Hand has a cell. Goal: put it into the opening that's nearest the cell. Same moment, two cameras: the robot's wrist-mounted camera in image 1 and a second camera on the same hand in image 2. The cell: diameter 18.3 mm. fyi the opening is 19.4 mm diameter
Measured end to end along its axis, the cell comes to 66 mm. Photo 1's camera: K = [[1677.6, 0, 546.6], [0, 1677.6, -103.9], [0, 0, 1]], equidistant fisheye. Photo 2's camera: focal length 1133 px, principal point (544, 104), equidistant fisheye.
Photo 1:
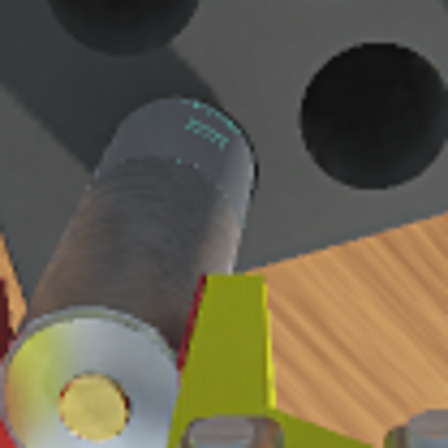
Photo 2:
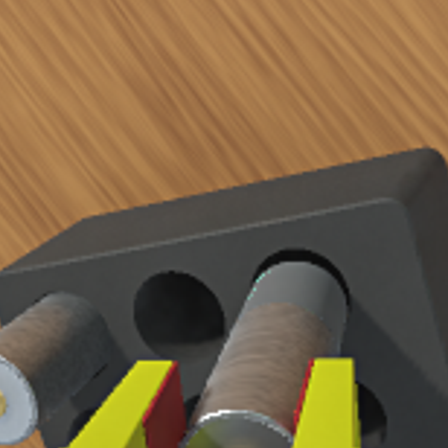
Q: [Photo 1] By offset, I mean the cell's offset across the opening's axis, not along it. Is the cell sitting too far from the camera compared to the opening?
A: No
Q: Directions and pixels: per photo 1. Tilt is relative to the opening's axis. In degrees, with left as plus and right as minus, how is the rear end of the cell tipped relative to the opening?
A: +9°
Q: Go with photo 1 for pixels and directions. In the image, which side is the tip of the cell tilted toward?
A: Right
